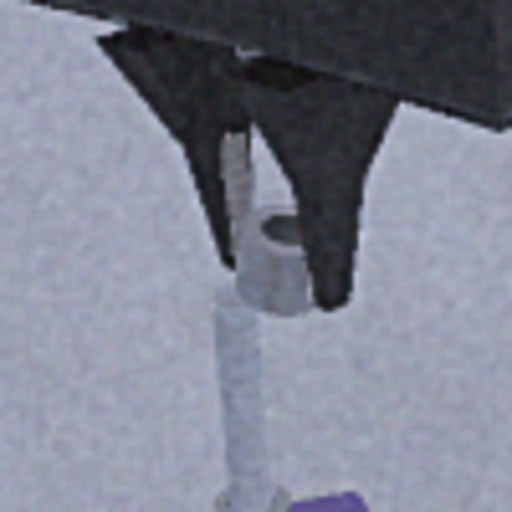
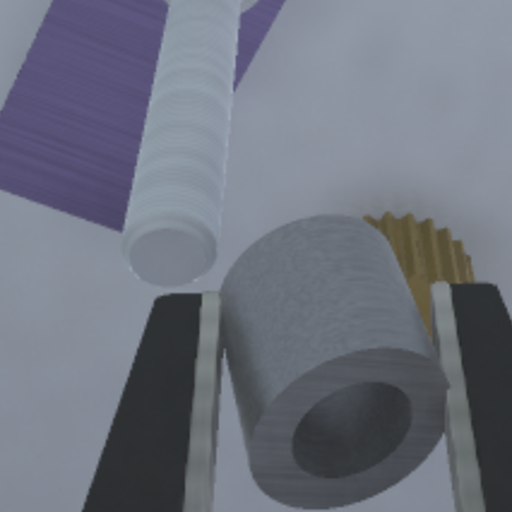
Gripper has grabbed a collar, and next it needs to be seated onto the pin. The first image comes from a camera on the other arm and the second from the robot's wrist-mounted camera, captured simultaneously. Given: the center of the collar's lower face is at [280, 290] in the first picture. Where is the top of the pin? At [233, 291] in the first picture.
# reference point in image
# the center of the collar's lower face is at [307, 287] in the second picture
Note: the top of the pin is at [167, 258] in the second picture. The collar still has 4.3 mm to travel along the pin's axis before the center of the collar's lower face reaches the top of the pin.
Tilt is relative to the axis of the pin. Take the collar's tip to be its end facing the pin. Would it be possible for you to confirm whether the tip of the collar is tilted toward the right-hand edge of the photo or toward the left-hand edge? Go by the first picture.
It is tilted toward the left-hand edge.

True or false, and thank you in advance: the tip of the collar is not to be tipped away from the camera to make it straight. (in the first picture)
True

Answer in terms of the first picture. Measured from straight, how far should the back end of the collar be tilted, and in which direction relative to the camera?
11.2°, away from the camera

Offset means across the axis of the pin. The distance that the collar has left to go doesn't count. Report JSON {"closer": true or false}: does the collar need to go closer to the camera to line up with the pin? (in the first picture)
{"closer": false}

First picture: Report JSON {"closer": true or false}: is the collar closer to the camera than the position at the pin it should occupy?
{"closer": true}

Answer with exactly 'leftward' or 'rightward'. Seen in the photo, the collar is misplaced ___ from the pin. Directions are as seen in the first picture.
rightward
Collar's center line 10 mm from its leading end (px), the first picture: [286, 247]
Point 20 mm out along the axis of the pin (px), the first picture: [225, 197]
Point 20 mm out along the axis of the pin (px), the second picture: [136, 471]
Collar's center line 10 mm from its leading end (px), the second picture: [338, 385]
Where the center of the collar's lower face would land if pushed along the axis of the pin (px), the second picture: [307, 248]
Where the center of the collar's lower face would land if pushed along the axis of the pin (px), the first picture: [281, 310]
